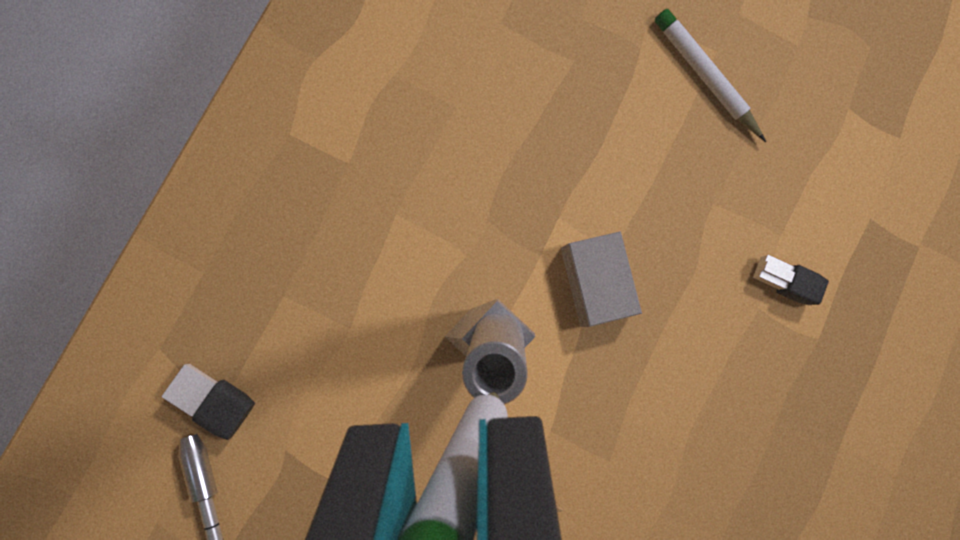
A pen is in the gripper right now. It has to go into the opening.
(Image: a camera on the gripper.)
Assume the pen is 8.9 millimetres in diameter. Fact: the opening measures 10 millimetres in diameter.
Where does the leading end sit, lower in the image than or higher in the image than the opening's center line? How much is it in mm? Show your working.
Leading end at (495, 393), opening at (494, 374)
Gap along the axis ≈ 1.8 mm
Pushed straight in, it lands at (495, 391)
Its miss has a component of 17.1 px down in the image
Scale that way ≈ 4.08 px/mm
Offset = 17.1 / 4.08 = 4.2 mm
Final answer: Lower, 4.2 mm

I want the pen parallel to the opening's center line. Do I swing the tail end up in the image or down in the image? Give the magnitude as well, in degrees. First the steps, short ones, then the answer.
Leading end at (495, 393)
50 mm back along its center line: (464, 470)
If it were straight, that would be at (488, 471)
The difference has a component of 0.3 px up in the image
At about 6.0 px/mm, that's 0.3 / 6.0 = 0.0 mm
Its tail end leans asin(0.0 / 50) = 0° that way
Final answer: 0°

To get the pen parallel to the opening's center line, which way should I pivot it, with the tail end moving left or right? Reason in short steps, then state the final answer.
Leading end at (495, 393)
50 mm back along its center line: (464, 470)
If it were straight, that would be at (488, 471)
The difference has a component of 23.5 px left
At about 6.13 px/mm, that's 23.5 / 6.13 = 3.8 mm
Its tail end leans asin(3.8 / 50) = 4° that way, so its leading end points right
Final answer: Right
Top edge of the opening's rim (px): (494, 353)
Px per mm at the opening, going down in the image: 4.1
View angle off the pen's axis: 16°
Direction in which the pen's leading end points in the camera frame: [0.13, -0.06, 0.99]
